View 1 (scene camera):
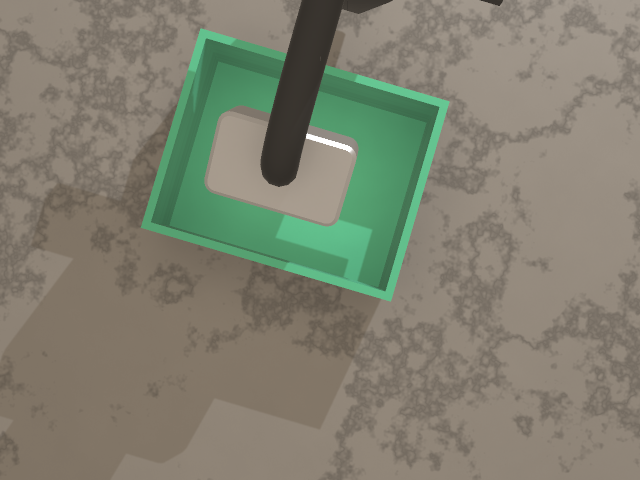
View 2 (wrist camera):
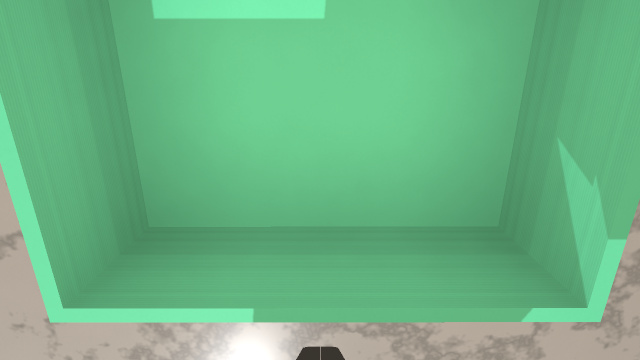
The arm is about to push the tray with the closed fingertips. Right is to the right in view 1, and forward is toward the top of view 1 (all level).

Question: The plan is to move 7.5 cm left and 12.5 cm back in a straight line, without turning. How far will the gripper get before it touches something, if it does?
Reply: About 3.9 cm
